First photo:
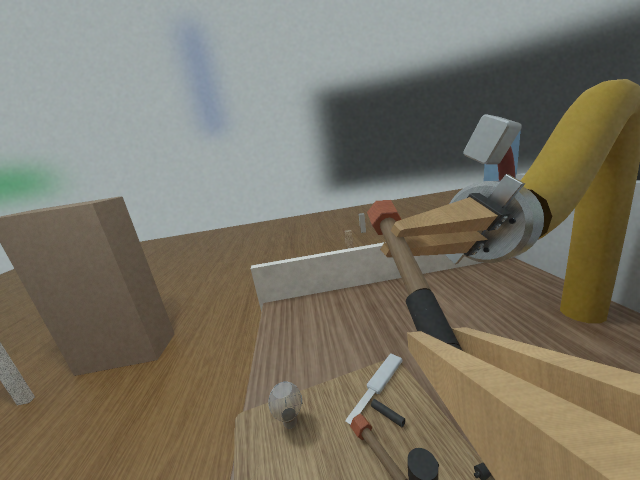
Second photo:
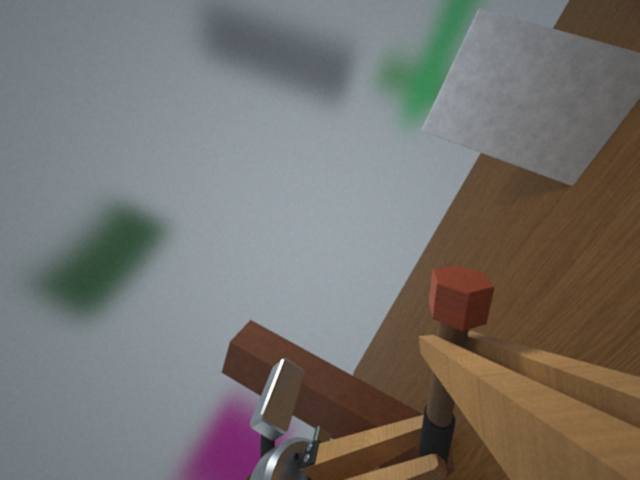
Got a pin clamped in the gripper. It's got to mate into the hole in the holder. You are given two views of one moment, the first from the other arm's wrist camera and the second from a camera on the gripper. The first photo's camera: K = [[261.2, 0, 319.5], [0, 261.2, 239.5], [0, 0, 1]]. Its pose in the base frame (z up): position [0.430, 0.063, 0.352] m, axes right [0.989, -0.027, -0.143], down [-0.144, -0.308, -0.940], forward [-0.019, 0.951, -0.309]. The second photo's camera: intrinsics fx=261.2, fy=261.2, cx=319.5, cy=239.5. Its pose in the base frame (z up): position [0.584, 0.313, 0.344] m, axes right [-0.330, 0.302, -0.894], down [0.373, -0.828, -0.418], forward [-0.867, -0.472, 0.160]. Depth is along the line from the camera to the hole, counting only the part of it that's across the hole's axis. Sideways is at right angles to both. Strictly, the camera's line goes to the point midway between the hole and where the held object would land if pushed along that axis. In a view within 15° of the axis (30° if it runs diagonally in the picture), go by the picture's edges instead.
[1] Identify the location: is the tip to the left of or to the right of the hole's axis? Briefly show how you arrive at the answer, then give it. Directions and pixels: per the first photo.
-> Tip at (420, 295), hole at (419, 298)
Gap along the axis ≈ 1.7 mm
Pushed straight in, it lands at (422, 297)
Its miss has a component of 2.7 px right
Scale that way ≈ 1.89 px/mm
Offset = 2.7 / 1.89 = 1.4 mm
=> right
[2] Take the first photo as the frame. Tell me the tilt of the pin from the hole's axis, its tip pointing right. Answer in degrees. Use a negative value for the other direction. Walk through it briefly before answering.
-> Tip at (420, 295)
50 mm back along its center line: (394, 237)
If it were straight, that would be at (394, 237)
The difference has a component of 0.2 px left
At about 1.48 px/mm, that's 0.2 / 1.48 = 0.1 mm
Its back end leans asin(0.1 / 50) = 0° that way
=> 0
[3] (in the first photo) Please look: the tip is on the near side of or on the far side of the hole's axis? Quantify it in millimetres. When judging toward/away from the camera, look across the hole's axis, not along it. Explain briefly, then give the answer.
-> The first photo: tip at (420, 295), hole at (419, 298)
The second photo: tip at (438, 415), hole at (439, 415)
Let g be the gap along the axis, d the offset away from the first photo's camera, and s the offset to the right in the first photo
s ≈ 1.4 mm
In the first photo it looks 1.5 mm out along the axis: 0.84 g - 0.54 d = 1.5
In the second photo it looks -0.4 mm across the axis (right is positive): 0.99 d - 0.17 s = -0.4
Solving: g = 1.7 mm, d = -0.2 mm
=> near side, 0.2 mm
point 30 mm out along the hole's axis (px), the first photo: (402, 260)
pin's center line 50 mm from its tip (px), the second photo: (450, 341)
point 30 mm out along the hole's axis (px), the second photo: (446, 374)
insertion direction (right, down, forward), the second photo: [0.06, 0.92, 0.38]
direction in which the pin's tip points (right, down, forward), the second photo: [0.06, 0.93, 0.37]
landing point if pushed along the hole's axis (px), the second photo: (438, 417)
